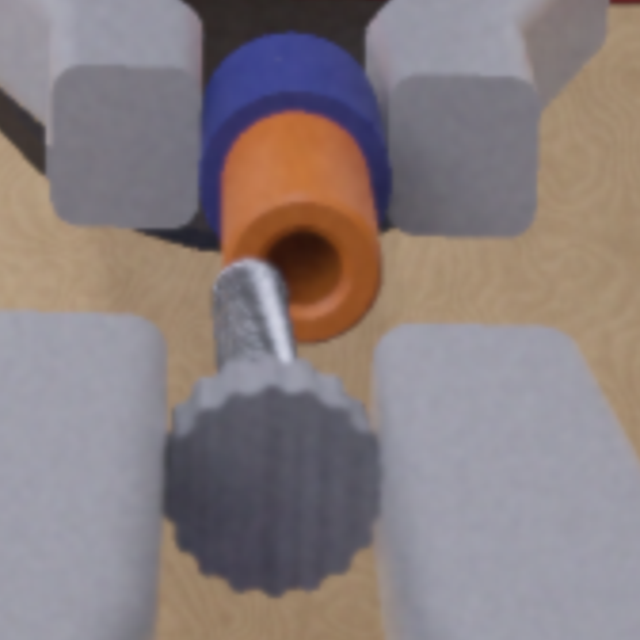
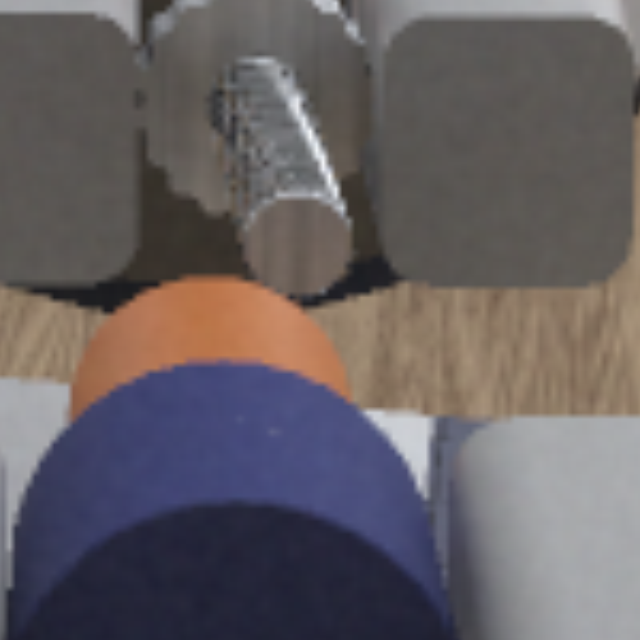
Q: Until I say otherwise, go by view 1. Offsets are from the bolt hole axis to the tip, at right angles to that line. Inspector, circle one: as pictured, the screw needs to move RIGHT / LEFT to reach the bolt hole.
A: Right

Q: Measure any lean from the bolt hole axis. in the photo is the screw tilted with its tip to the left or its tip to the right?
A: left

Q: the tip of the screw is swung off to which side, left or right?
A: left

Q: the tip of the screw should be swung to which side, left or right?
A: right

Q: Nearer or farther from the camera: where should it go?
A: farther
